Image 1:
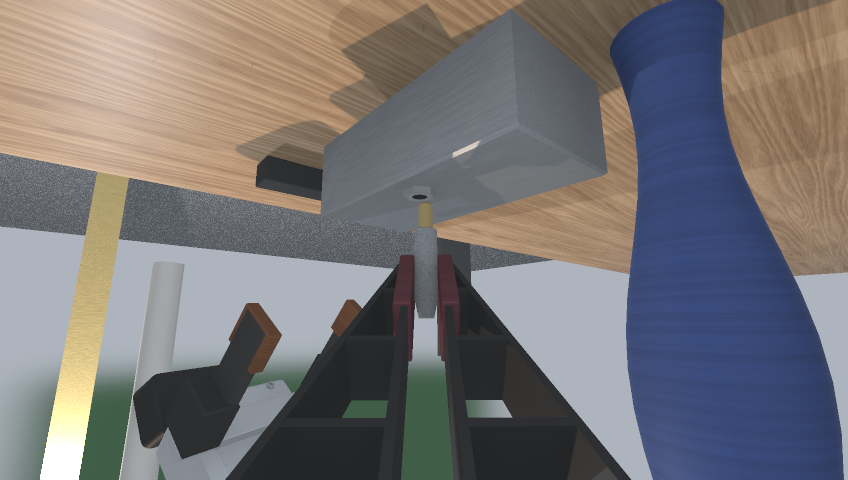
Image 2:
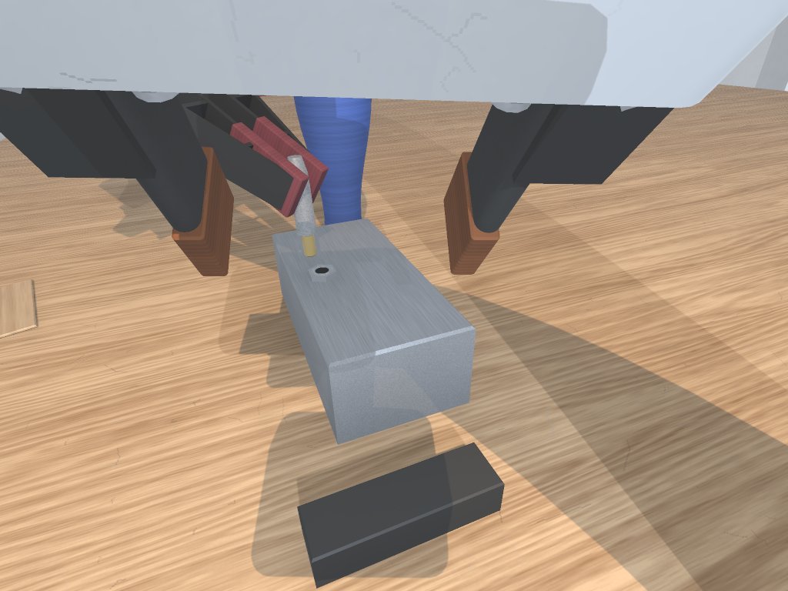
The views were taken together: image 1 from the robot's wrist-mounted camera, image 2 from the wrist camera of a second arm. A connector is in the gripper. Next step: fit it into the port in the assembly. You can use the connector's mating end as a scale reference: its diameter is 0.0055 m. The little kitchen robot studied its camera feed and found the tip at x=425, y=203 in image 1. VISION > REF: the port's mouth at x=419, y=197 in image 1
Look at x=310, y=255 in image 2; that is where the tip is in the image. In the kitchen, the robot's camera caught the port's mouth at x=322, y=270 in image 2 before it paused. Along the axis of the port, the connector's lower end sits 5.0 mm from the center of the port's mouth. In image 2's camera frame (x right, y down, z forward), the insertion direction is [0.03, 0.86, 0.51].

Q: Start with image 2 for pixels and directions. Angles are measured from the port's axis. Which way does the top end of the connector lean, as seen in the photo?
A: Left
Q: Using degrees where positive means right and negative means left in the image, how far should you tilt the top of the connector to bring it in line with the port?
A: 2.0°
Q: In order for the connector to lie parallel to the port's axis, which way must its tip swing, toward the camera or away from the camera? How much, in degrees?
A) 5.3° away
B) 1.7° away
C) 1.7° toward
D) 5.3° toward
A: B
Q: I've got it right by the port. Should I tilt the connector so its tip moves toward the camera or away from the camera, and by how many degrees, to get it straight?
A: Tip away from the camera, 1.7°
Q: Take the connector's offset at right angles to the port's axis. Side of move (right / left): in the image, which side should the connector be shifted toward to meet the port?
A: Right
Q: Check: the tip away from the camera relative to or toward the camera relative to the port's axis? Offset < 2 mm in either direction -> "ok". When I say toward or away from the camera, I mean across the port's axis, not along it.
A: away
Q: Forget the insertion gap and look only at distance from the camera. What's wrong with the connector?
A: Too far from the camera.
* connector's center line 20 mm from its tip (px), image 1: x=425, y=253
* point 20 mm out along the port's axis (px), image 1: x=419, y=244
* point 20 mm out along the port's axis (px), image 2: x=317, y=228
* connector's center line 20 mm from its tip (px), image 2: x=303, y=213
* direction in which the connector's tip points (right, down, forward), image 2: [0.07, 0.87, 0.49]
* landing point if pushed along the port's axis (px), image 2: x=312, y=265
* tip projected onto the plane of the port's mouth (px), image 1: x=425, y=191
